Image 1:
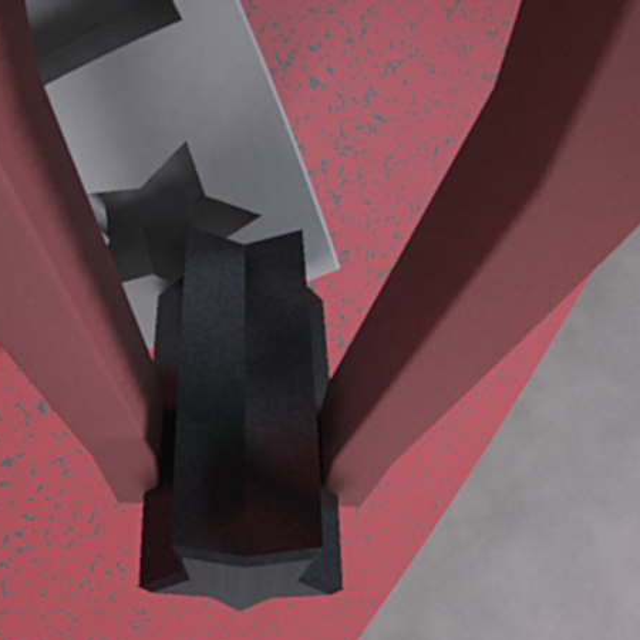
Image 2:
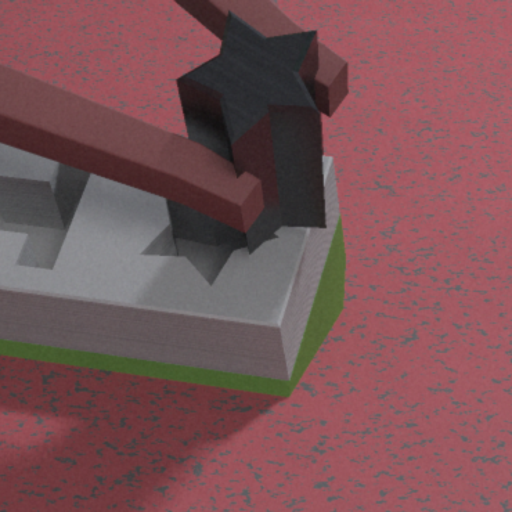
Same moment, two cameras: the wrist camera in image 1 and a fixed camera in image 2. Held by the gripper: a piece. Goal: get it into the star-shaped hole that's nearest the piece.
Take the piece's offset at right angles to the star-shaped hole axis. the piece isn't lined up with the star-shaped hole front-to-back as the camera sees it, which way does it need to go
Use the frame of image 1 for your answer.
forward, toward the camera
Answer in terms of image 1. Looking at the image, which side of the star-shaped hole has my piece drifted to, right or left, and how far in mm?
Right, 11.3 mm
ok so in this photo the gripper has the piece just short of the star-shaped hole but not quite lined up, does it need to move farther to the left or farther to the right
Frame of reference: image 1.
farther to the left
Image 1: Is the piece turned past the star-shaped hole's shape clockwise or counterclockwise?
clockwise
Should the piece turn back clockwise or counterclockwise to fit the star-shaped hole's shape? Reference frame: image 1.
counterclockwise
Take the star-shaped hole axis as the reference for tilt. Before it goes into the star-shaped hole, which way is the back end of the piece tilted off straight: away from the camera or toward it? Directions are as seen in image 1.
The back end is tilted 9.3° away from the camera.
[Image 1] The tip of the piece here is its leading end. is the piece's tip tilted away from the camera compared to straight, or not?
no
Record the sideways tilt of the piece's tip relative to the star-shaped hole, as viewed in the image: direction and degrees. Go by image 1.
Right, 13.9°
